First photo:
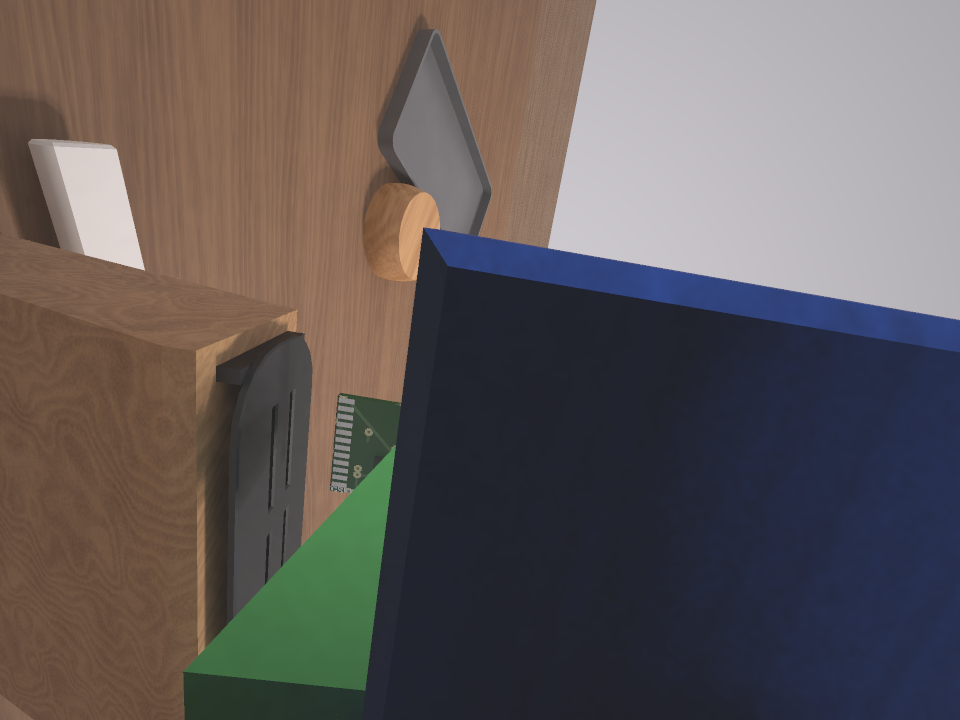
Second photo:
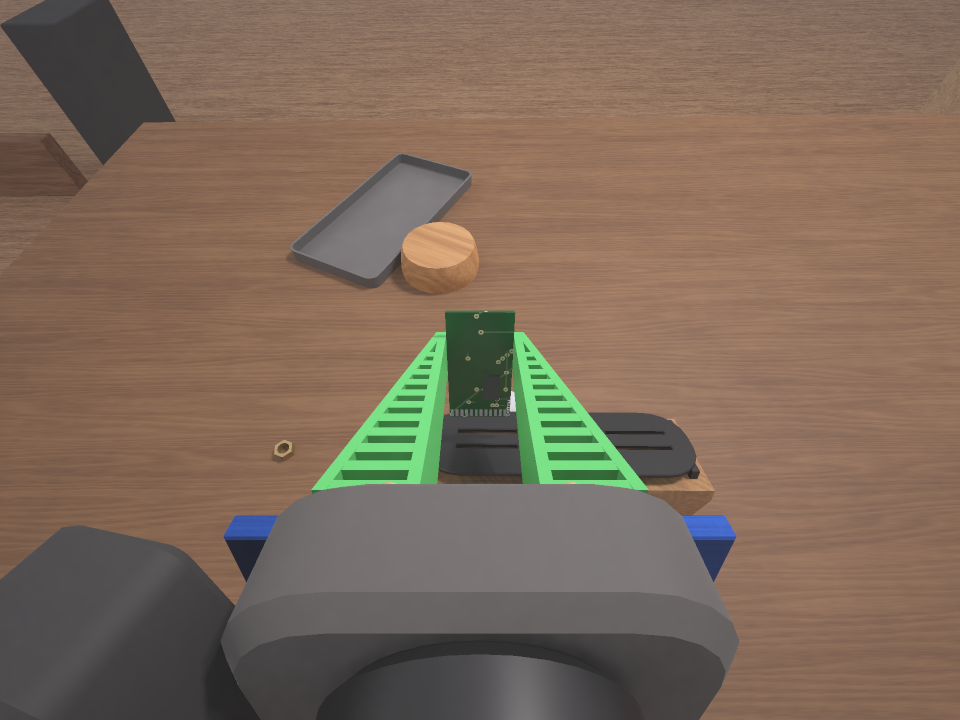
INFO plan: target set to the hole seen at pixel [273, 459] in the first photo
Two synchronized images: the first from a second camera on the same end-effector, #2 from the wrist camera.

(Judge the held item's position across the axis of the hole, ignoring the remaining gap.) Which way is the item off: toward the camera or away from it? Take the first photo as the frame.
Away from the camera, 3 mm.

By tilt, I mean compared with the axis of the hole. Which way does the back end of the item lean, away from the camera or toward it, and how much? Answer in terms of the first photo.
Toward the camera, 1.6 degrees.
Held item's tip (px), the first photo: [334, 442]
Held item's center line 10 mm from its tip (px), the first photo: [376, 449]
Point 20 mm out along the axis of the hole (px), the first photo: [362, 472]
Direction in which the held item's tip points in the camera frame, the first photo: [-0.99, -0.17, -0.03]
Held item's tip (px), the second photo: [479, 415]
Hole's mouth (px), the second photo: [487, 445]
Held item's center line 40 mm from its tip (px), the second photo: [480, 333]
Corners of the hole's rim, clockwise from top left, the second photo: [456, 443], [517, 444], [517, 447], [456, 447]
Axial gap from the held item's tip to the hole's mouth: 12 mm
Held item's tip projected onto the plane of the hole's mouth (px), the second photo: [479, 436]
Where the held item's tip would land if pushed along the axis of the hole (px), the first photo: [284, 435]

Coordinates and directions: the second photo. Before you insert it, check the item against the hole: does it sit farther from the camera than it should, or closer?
Farther
